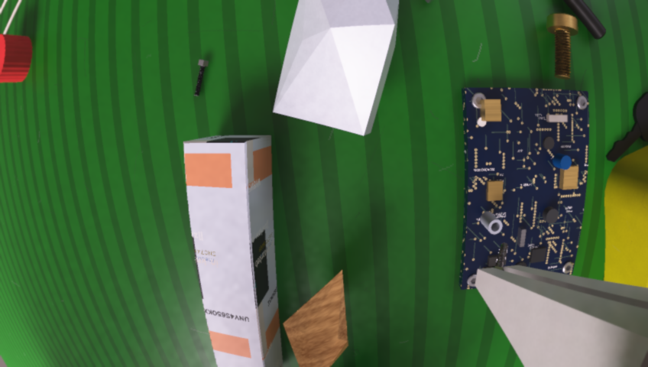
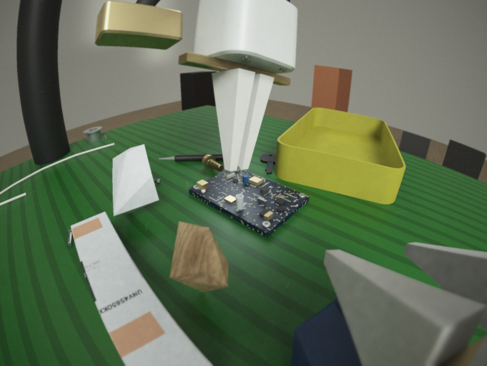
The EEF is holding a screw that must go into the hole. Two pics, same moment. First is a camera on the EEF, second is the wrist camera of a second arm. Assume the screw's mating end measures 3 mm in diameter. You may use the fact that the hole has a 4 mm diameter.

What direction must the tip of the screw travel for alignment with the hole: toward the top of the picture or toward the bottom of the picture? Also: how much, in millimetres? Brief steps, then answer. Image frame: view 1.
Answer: Tip at [504, 245], hole at [495, 227]
Gap along the axis ≈ 15.4 mm
Pushed straight in, it lands at [491, 230]
Its miss has a component of 4.0 px toward the bottom of the picture
Scale that way ≈ 2.31 px/mm
Offset = 4.0 / 2.31 = 1.7 mm
=> 1.7 mm up

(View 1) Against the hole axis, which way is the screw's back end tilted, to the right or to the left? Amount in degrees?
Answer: 26 degrees left

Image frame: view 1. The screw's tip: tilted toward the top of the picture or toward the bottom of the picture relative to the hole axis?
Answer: up
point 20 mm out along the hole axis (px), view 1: [514, 246]
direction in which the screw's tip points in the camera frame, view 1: [0.57, -0.45, 0.69]
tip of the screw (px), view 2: [239, 180]
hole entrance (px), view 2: [239, 196]
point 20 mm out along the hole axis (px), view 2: [239, 173]
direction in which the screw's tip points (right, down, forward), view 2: [0.11, 0.49, 0.86]
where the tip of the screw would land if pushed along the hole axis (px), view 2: [239, 197]
